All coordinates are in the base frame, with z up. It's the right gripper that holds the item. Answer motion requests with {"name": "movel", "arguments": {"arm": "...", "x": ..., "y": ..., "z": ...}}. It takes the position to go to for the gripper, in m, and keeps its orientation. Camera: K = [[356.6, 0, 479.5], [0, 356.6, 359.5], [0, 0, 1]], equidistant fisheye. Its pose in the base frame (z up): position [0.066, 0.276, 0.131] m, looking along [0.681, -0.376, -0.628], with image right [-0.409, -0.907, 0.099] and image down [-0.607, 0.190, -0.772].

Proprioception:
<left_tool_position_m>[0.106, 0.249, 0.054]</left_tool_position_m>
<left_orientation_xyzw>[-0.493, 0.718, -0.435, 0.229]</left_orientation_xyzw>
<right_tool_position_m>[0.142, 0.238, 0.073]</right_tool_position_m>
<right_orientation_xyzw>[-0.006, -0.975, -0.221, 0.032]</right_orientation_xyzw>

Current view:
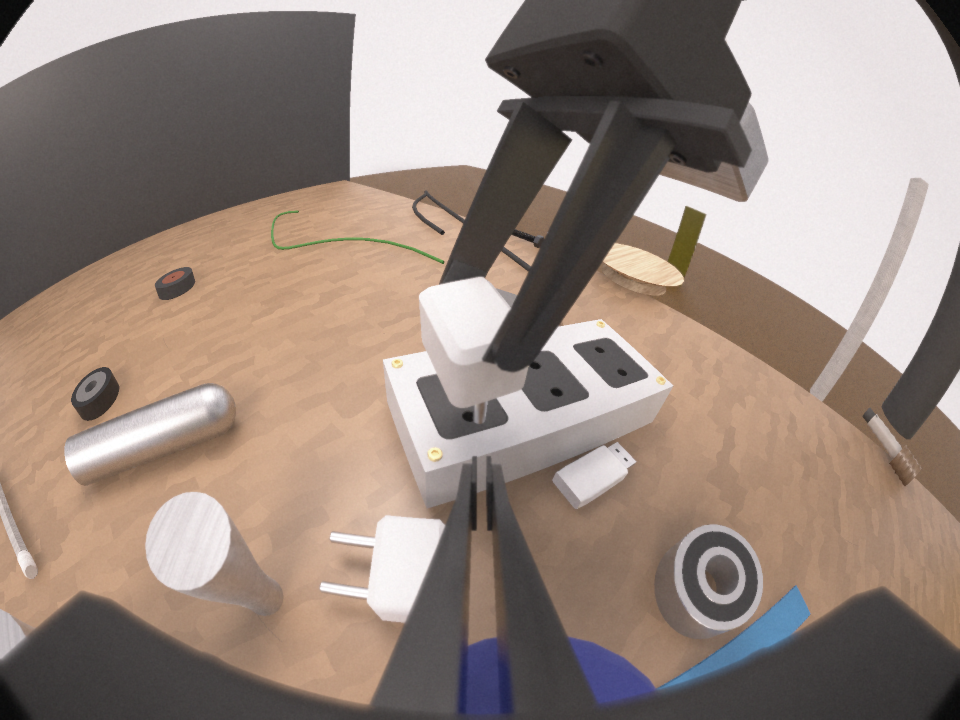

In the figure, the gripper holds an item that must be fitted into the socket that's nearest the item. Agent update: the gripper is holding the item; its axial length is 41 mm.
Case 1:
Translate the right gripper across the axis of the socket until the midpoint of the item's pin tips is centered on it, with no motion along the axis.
{"name": "movel", "arguments": {"arm": "right", "x": 0.154, "y": 0.235, "z": 0.073}}
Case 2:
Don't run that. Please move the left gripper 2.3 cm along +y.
{"name": "movel", "arguments": {"arm": "left", "x": 0.106, "y": 0.272, "z": 0.054}}
